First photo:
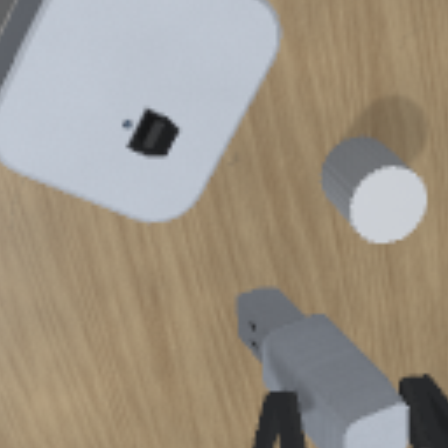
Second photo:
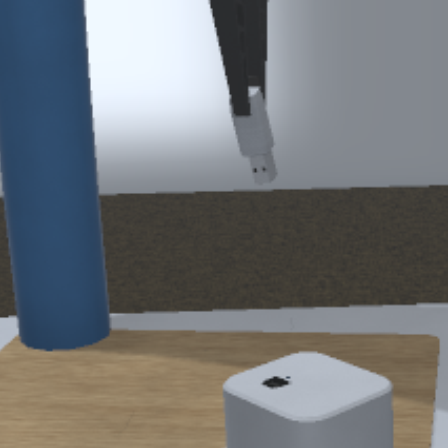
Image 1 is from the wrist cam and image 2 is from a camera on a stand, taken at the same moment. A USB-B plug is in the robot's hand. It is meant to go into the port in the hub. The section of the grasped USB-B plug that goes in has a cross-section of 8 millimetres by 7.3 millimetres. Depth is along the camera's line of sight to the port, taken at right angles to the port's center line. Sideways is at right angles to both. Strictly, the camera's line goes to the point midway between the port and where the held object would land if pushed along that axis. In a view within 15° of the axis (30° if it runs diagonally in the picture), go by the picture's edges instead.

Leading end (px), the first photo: (257, 308)
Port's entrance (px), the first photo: (154, 135)
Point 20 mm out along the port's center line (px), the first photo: (173, 166)
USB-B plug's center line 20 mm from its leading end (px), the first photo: (321, 379)
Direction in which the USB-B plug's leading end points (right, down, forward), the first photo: [-0.45, -0.56, 0.69]
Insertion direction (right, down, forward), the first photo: [-0.25, -0.52, 0.82]
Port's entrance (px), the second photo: (275, 382)
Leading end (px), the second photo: (265, 179)
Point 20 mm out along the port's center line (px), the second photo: (273, 336)
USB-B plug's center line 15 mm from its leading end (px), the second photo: (256, 143)
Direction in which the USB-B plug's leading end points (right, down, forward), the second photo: [0.18, 0.87, 0.45]
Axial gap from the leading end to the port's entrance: 83 mm
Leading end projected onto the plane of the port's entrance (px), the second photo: (274, 382)
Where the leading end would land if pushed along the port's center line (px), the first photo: (153, 136)

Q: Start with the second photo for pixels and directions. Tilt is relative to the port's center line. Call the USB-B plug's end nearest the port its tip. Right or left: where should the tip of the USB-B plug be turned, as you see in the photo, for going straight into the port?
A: left

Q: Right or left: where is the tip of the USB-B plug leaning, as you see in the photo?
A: right

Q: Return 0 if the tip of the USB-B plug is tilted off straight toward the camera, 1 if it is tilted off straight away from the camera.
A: 1

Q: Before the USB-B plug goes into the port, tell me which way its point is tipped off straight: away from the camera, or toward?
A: Away

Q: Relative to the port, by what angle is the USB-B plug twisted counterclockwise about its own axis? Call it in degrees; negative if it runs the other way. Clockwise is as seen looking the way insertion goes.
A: 35.1

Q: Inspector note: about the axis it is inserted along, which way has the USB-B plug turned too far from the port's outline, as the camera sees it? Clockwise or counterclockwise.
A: counterclockwise

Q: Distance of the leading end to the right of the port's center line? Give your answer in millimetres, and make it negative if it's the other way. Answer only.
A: 0
